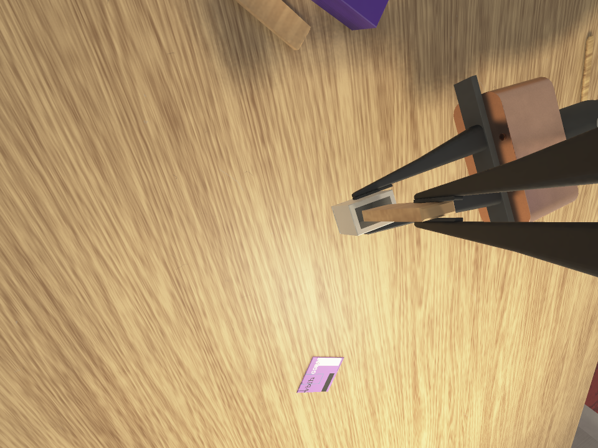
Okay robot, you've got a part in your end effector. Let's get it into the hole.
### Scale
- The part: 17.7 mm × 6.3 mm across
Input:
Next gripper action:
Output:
Roll the part 6° counterclockwise, as seen from its back end. Then push it straight in.

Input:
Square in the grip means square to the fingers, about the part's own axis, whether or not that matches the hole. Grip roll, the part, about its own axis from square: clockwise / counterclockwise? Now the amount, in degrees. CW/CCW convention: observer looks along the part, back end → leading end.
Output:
counterclockwise, 12°

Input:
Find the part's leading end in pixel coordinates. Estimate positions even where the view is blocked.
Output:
[375, 212]

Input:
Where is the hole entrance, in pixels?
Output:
[375, 212]

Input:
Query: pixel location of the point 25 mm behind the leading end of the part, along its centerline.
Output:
[397, 211]

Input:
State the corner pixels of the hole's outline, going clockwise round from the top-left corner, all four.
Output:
[354, 208], [389, 195], [395, 216], [361, 229]

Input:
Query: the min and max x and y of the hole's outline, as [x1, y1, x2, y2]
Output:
[354, 195, 395, 229]

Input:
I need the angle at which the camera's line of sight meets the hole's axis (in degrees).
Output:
28°

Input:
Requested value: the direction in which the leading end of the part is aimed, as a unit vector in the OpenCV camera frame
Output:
[-0.27, -0.01, 0.96]

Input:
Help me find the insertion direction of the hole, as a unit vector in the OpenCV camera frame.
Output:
[-0.28, -0.02, 0.96]

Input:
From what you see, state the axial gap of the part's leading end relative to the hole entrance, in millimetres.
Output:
1.4 mm

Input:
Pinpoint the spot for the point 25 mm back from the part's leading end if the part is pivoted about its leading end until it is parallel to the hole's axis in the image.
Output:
[398, 212]

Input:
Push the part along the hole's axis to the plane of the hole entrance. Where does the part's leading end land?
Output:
[374, 212]
